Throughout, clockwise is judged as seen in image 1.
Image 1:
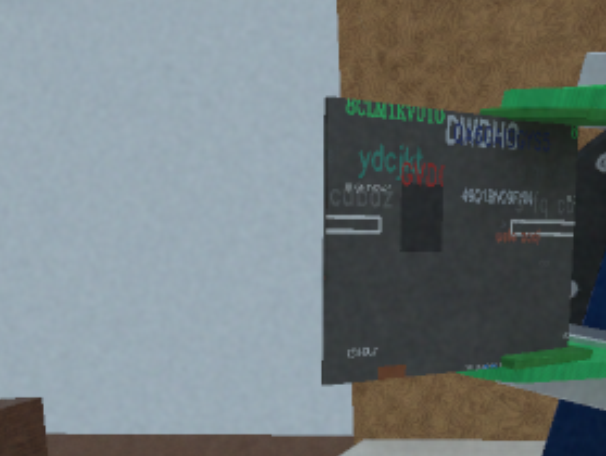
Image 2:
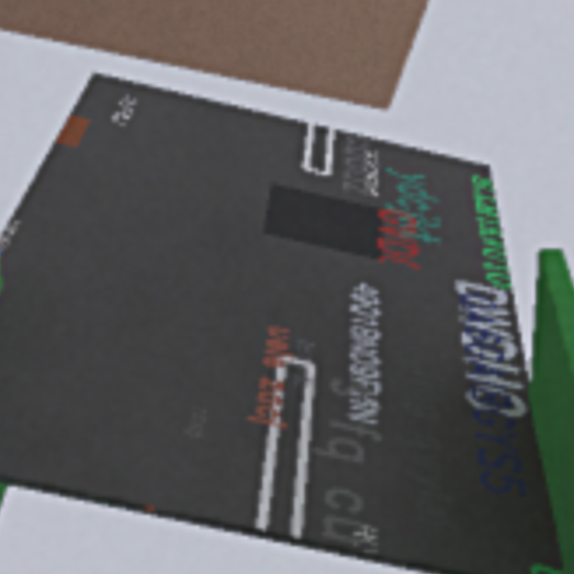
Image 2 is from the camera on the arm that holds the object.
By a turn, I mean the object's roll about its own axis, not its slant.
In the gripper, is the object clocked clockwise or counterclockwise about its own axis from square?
counterclockwise
